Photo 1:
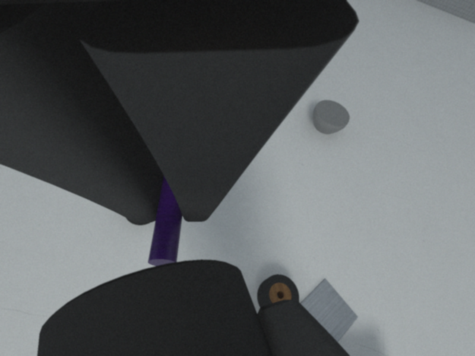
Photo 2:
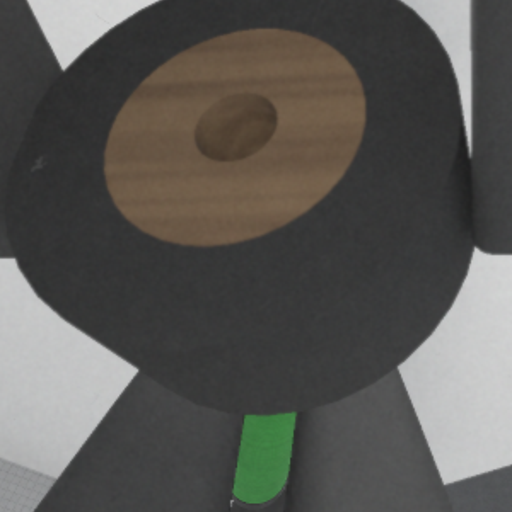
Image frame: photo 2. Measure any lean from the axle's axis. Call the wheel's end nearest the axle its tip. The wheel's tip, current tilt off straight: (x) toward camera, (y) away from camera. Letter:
y

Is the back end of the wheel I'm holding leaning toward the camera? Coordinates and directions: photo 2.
Yes.

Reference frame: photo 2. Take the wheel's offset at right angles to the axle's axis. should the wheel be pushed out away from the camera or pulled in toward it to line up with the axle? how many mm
pushed out away from the camera, 2.0 mm

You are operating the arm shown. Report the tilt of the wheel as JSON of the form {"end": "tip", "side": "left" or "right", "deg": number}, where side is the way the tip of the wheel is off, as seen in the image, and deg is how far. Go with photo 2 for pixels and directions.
{"end": "tip", "side": "right", "deg": 20}
